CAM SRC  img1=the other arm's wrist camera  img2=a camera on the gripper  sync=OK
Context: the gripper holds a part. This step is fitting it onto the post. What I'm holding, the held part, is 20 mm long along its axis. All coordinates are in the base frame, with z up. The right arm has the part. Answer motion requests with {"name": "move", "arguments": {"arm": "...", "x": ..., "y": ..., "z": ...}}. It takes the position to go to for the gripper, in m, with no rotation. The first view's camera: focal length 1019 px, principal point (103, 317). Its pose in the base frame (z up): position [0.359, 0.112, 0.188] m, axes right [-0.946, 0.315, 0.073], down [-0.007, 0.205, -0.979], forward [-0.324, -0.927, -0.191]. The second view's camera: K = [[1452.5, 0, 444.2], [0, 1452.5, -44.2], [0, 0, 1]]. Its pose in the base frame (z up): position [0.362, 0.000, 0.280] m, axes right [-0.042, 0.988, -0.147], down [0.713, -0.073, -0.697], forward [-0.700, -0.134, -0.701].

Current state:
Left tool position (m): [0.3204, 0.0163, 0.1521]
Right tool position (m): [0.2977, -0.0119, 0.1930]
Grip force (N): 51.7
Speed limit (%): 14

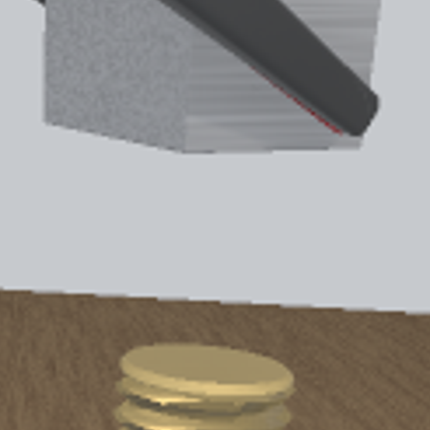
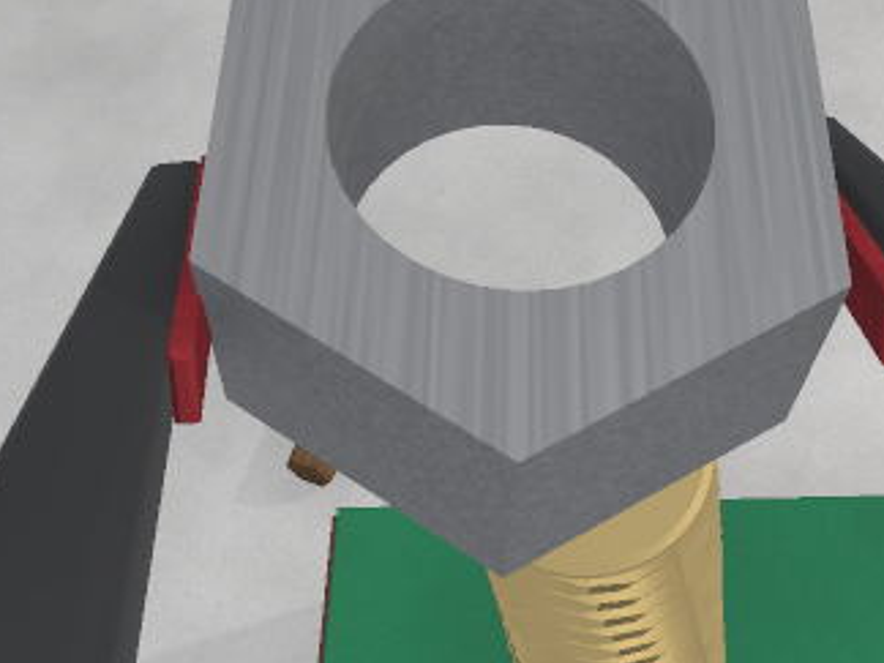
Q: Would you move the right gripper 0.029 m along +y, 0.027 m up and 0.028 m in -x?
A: {"name": "move", "arguments": {"arm": "right", "x": 0.2697, "y": 0.0171, "z": 0.2200}}
